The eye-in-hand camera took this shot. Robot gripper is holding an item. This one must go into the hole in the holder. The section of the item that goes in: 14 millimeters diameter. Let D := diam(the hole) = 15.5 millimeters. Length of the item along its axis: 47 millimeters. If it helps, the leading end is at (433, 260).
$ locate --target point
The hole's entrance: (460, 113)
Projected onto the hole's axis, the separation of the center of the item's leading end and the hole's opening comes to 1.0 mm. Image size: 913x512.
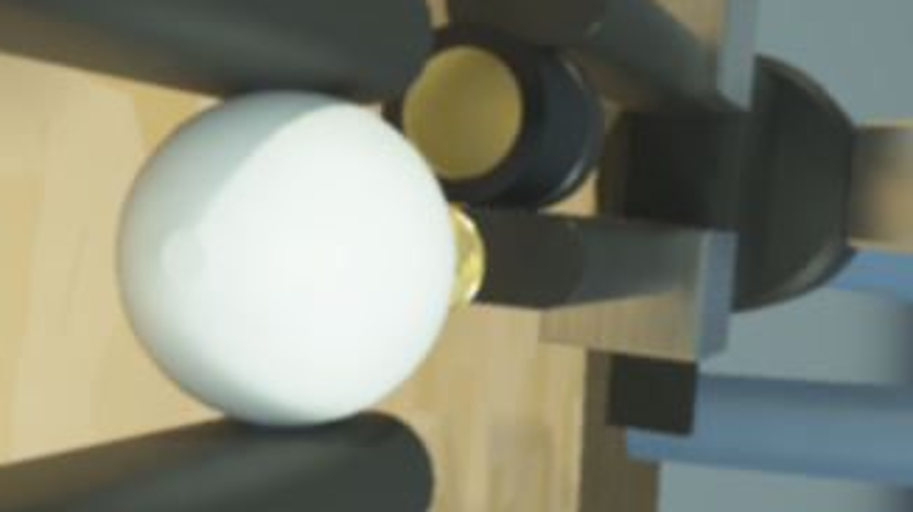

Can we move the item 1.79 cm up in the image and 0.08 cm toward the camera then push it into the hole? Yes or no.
Yes. It's already straight, so go ahead.

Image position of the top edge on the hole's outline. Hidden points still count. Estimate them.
(468, 47)

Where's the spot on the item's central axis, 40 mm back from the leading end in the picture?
(238, 258)

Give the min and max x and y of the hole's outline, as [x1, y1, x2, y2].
[403, 48, 520, 178]

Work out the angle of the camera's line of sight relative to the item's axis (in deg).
25°

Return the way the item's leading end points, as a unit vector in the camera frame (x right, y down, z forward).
[0.41, -0.03, 0.91]

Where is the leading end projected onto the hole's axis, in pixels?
(456, 112)

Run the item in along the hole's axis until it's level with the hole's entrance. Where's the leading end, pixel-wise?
(436, 260)

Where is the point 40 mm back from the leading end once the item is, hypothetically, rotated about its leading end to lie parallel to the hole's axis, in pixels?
(225, 264)
